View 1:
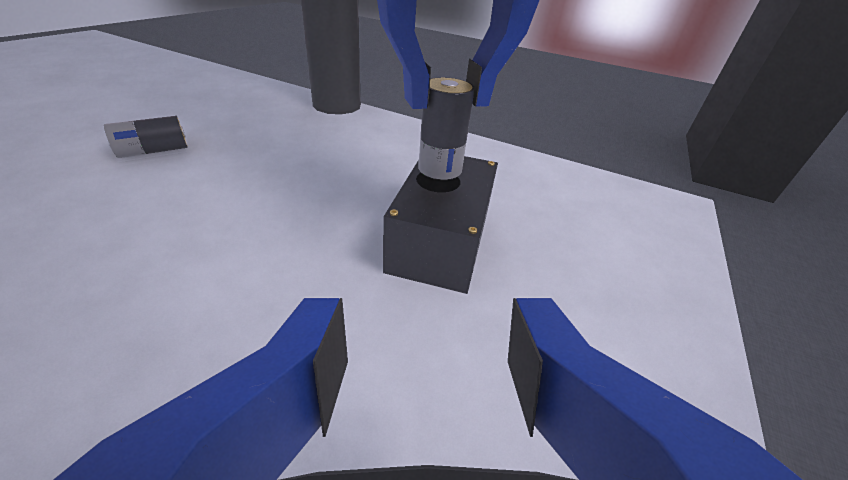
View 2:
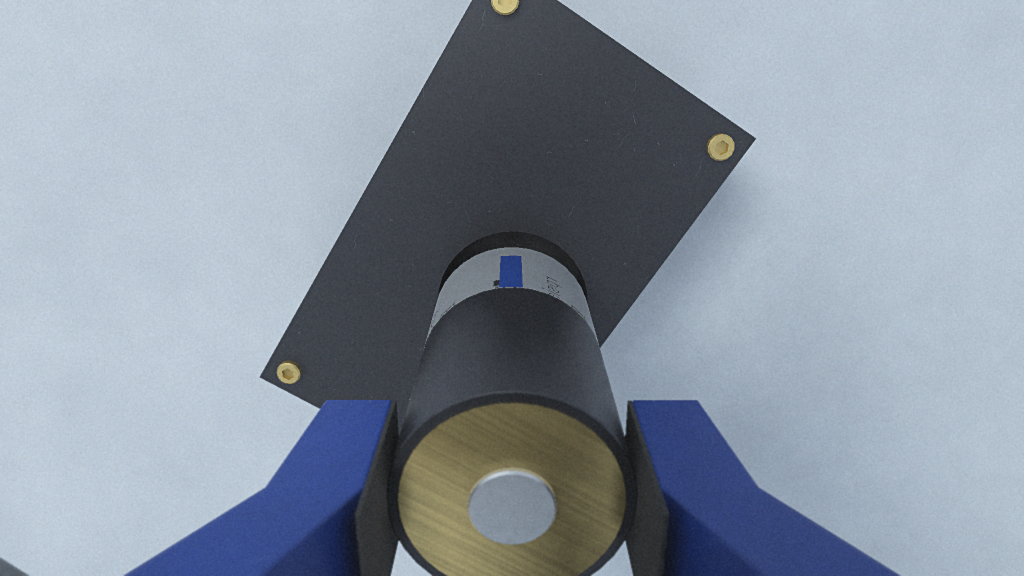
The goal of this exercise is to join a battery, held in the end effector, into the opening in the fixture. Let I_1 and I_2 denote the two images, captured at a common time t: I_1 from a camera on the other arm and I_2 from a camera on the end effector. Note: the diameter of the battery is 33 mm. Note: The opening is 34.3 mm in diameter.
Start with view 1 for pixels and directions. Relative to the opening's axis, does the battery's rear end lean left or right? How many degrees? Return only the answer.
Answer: 0 degrees
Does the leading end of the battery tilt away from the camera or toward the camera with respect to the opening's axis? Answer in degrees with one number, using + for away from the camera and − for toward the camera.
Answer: 0
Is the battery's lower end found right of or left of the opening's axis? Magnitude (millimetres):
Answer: right, 0.3 mm
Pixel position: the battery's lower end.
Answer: (440, 168)
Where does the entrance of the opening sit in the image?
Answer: (438, 180)
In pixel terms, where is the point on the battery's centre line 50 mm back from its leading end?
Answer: (447, 101)
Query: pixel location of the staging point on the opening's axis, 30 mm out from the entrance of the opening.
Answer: (442, 144)
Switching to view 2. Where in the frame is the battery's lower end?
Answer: (511, 320)
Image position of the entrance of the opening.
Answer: (512, 303)
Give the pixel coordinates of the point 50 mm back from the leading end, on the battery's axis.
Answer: (511, 454)
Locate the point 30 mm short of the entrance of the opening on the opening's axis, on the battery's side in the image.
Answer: (512, 362)
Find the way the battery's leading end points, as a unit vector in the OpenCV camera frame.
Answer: [0.00, -0.35, 0.94]
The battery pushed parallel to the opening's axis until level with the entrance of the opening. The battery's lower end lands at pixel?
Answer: (511, 302)
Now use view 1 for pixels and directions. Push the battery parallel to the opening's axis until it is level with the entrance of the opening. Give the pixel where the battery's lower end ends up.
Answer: (438, 180)
